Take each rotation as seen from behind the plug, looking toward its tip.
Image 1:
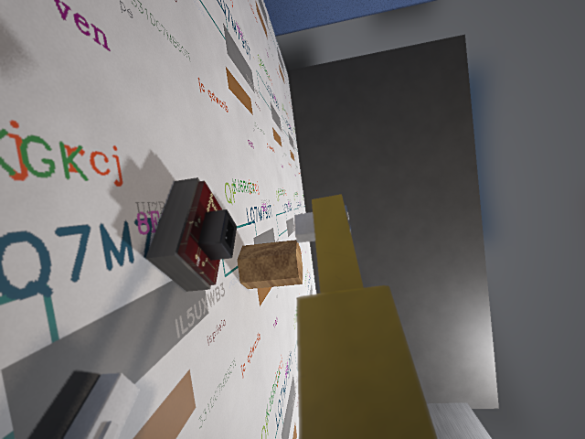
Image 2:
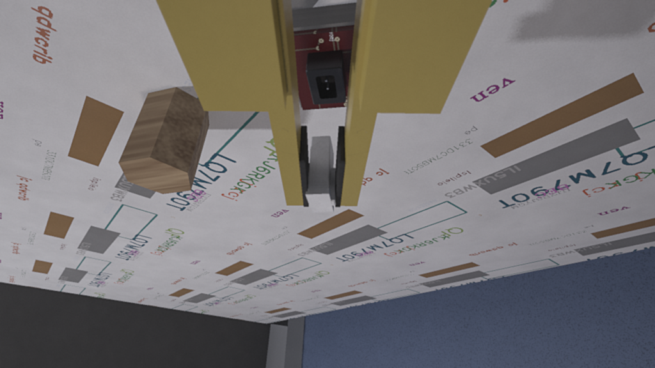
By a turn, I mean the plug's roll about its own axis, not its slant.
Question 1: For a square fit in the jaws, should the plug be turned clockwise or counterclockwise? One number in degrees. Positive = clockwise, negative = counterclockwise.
8.5
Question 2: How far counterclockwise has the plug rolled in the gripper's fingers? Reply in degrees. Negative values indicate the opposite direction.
8.5
